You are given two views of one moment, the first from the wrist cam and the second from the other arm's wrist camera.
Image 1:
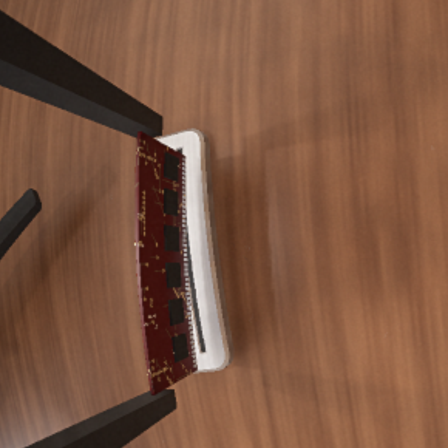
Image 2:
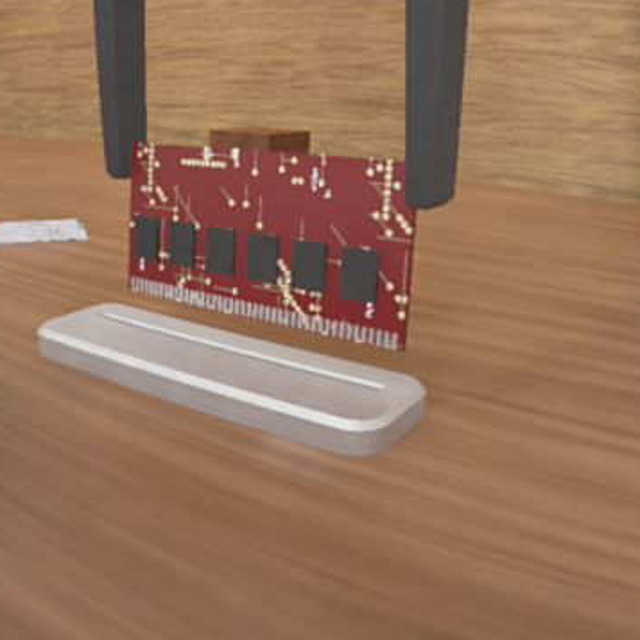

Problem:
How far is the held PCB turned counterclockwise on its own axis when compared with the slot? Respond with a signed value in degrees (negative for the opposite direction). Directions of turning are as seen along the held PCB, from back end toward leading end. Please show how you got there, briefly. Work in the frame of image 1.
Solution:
Across its leading end, its midline runs from [184, 161] to [195, 364]
Matched to the slot, that would run from [178, 162] to [202, 364]
So it's rolled about 4° clockwise
Answer: -4
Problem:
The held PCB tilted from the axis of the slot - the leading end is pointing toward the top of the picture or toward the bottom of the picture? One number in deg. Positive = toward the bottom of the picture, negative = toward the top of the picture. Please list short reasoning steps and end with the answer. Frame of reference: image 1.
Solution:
Leading end at [186, 262]
30 mm back along its center line: [153, 262]
If it were straight, that would be at [148, 265]
The difference has a component of 2.7 px toward the top of the picture
At about 2.8 px/mm, that's 2.7 / 2.8 = 1.0 mm
Its back end leans asin(1.0 / 30) = 2° that way, so its leading end points toward the bottom of the picture
Answer: 2
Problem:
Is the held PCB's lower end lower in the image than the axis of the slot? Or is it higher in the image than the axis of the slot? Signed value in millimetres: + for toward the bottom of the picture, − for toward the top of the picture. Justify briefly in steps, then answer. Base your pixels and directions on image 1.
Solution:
Leading end at [186, 262], slot at [186, 249]
Gap along the axis ≈ 8.5 mm
Pushed straight in, it lands at [195, 262]
Its miss has a component of 12.6 px toward the bottom of the picture
Scale that way ≈ 2.31 px/mm
Offset = 12.6 / 2.31 = 5.5 mm
Answer: 5.5
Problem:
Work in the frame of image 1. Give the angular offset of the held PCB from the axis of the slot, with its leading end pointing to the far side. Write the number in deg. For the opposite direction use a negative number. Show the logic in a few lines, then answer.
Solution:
Leading end at [186, 262]
30 mm back along its center line: [153, 262]
If it were straight, that would be at [148, 265]
The difference has a component of 5.0 px to the near side
At about 2.18 px/mm, that's 5.0 / 2.18 = 2.3 mm
Its back end leans asin(2.3 / 30) = 4° that way, so its leading end points to the far side
Answer: 4
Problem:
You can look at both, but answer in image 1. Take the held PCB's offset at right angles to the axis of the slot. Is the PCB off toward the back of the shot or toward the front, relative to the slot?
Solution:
Toward the front
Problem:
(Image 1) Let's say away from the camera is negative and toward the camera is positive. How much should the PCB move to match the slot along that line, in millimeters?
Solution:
-4.1 mm
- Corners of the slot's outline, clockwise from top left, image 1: [177, 152], [181, 151], [204, 349], [200, 349]
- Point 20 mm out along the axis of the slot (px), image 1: [164, 250]
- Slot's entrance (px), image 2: [221, 347]
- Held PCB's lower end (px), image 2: [248, 317]
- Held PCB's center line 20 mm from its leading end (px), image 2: [251, 238]
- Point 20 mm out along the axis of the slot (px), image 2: [221, 272]
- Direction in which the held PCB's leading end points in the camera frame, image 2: [-0.07, 0.98, 0.16]
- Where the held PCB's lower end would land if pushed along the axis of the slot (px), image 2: [247, 348]
